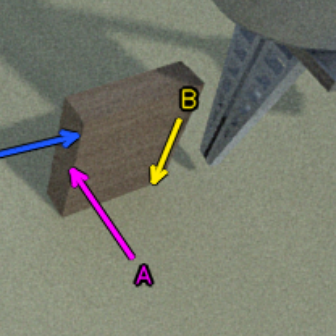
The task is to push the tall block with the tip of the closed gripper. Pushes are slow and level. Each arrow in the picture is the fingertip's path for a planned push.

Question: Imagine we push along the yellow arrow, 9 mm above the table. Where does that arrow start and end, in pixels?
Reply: From (179, 120) to (153, 181)

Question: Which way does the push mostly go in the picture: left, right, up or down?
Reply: down

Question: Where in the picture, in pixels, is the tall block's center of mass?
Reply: (118, 143)

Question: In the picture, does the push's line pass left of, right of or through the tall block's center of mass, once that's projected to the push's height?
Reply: Right of it

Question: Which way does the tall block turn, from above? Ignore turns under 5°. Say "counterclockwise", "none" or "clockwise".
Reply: clockwise
